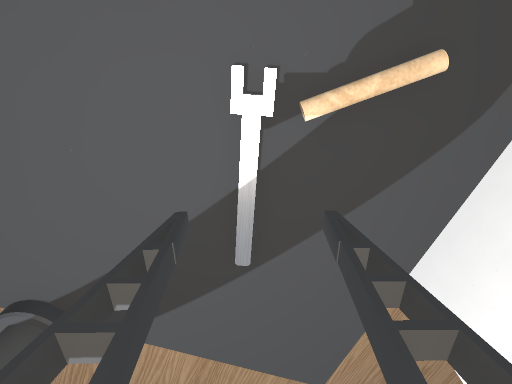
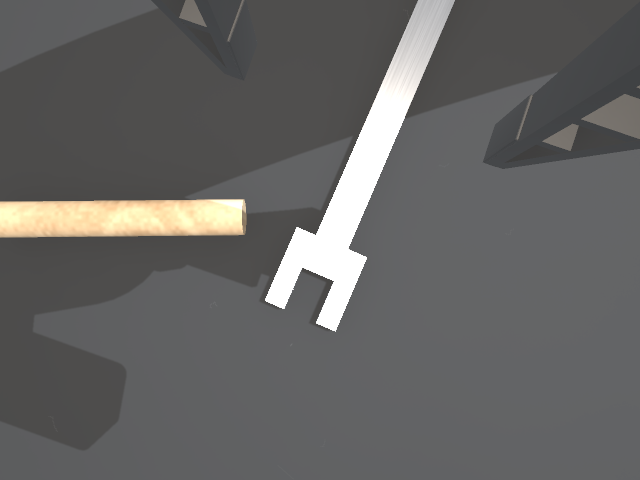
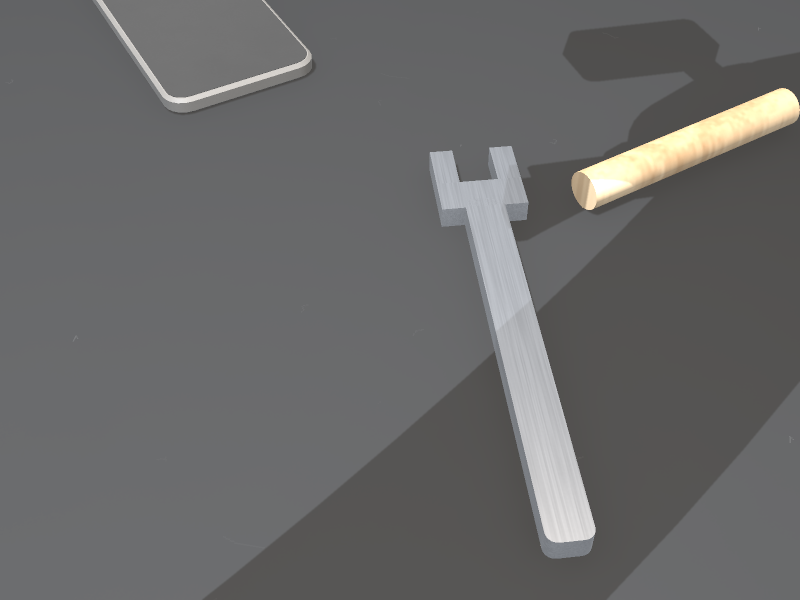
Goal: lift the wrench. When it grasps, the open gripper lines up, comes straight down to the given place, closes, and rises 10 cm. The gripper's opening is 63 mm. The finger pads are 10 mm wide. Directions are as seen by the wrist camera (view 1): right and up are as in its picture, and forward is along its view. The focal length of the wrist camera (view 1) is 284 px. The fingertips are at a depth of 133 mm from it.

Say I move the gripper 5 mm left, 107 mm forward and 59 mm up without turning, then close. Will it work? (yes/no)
yes

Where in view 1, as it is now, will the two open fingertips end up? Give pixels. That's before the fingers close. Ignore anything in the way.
[212, 137] and [287, 137]

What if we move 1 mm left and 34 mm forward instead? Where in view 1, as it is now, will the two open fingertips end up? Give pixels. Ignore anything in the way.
[200, 215] and [307, 214]

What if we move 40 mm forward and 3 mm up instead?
[204, 210] and [308, 209]

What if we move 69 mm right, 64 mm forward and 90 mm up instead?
[309, 81] and [400, 80]

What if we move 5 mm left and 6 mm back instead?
[173, 222] and [314, 221]

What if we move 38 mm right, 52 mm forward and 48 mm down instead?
[266, 287] and [363, 286]

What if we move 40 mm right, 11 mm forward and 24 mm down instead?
[272, 266] and [397, 265]

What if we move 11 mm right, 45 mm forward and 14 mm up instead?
[222, 191] and [323, 190]
